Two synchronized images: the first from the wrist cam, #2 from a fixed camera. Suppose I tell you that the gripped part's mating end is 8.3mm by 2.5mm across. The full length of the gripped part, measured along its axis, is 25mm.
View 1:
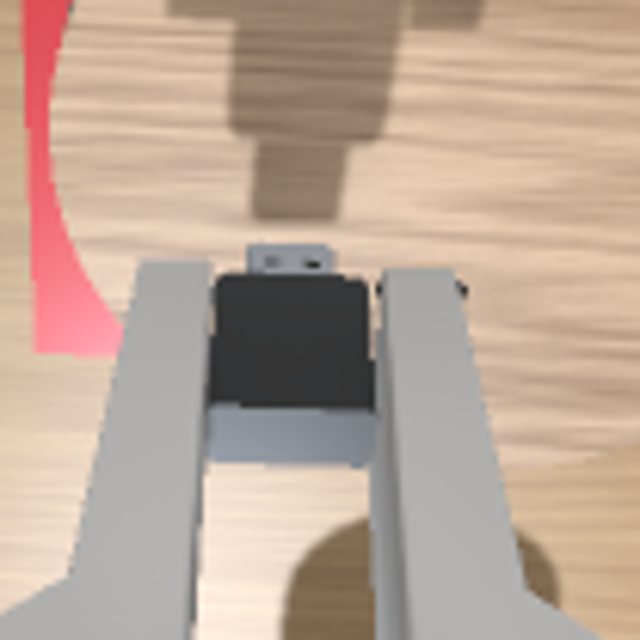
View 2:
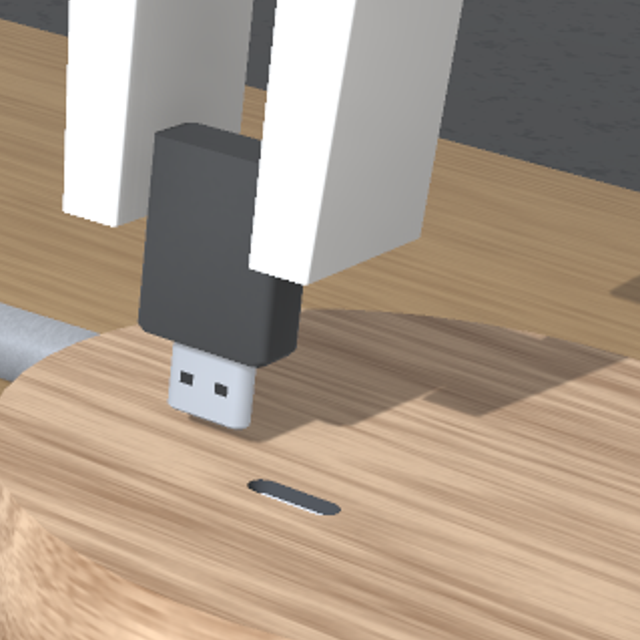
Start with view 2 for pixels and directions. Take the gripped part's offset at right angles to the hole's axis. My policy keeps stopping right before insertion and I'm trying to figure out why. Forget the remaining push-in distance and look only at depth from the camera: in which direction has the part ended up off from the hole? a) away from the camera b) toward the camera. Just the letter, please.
a
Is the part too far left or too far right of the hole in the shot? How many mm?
Left, 8.0 mm
